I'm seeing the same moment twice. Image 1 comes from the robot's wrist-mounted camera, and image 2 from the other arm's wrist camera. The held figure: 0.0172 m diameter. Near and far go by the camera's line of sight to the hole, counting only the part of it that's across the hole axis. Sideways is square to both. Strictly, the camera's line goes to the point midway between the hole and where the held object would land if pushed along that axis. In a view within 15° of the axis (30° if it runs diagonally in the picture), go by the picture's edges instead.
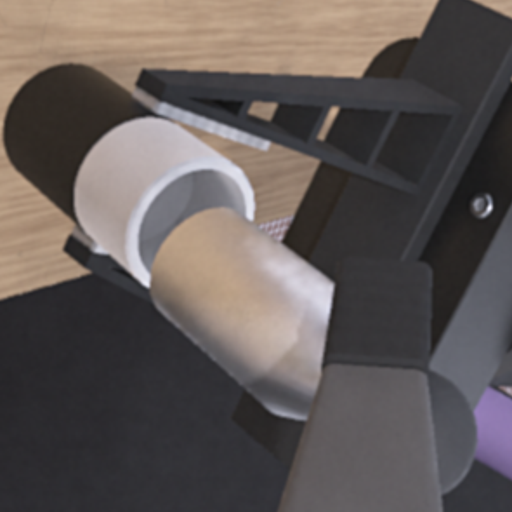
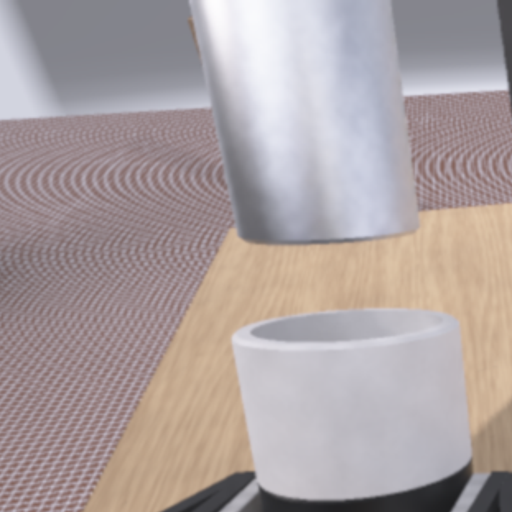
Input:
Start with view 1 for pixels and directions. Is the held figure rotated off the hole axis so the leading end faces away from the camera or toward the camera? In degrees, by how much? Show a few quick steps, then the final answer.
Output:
Leading end at (202, 263)
30 mm back along its center line: (344, 381)
If it were straight, that would be at (341, 377)
The difference has a component of 5.2 px away from the camera
At about 4.9 px/mm, that's 5.2 / 4.9 = 1.1 mm
Its rear end leans asin(1.1 / 30) = 2° that way, so its leading end points toward the camera
Final answer: Toward, 2°

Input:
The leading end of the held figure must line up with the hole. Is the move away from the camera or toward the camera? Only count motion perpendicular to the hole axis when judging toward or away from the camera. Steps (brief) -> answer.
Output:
View 1: leading end at (202, 263), hole at (193, 228)
View 2: leading end at (333, 235), hole at (350, 324)
Let g be the gap along the axis, d the offset away from view 1's camera, and s the offset downward in view 1
s ≈ 3.1 mm
In view 1 it looks 3.9 mm out along the axis: 0.68 g + 0.73 d - 0.01 s = 3.9
In view 2 it looks 9.2 mm out along the axis: 0.99 g - 0.12 d + 0.11 s = 9.2
Solving: g = 8.6 mm, d = -2.7 mm
Final answer: Away
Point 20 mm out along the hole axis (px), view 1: (276, 293)
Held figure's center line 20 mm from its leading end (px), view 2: (297, 20)
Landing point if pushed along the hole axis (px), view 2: (344, 318)
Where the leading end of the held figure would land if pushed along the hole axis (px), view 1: (168, 235)

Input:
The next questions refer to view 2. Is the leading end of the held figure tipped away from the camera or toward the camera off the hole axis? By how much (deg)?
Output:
Away, 1°

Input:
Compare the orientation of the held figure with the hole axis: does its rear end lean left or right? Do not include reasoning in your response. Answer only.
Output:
Left

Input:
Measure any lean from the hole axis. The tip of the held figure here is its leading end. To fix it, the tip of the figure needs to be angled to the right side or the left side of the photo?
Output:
It needs to be angled to the left side.
